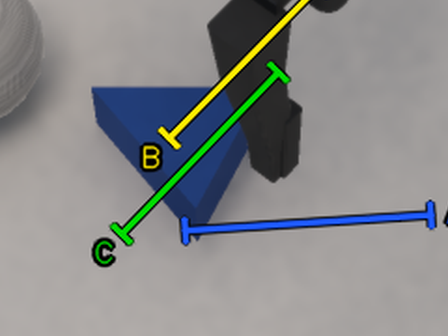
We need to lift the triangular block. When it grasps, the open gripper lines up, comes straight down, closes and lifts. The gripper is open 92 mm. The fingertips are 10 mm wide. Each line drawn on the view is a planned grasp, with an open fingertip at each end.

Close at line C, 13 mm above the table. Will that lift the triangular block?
Yes
